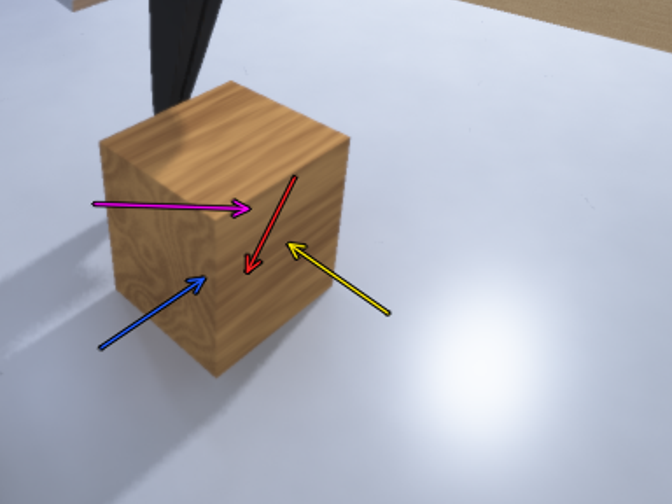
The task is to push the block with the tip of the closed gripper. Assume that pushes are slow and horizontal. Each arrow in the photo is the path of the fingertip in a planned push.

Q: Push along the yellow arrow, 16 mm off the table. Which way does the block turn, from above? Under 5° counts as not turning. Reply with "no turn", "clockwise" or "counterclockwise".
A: counterclockwise
